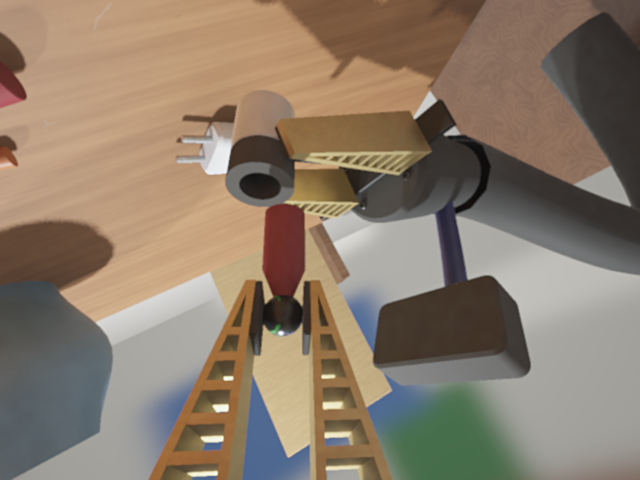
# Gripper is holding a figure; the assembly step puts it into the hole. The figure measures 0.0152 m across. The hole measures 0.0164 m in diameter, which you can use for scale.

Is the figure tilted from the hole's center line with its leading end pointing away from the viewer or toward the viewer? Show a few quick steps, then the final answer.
If it were straight, the figure would be seen about 55° from end-on
It's seen about 61° from end-on
Its back end leans 61 - 55 = 6° away from the viewer, so its leading end points toward the viewer
Answer: Toward

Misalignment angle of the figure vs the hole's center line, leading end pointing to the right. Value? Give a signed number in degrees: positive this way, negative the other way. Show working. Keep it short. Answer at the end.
Leading end at [285, 212]
30 mm back along its center line: [283, 290]
If it were straight, that would be at [282, 287]
The difference has a component of 1.5 px to the right
At about 3.0 px/mm, that's 1.5 / 3.0 = 0.5 mm
Its back end leans asin(0.5 / 30) = 1° that way, so its leading end points to the left
Answer: -1
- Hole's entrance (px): [260, 186]
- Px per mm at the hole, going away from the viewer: 1.6
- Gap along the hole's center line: 11.4 mm
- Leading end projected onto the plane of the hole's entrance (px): [286, 189]
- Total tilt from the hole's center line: 6 degrees
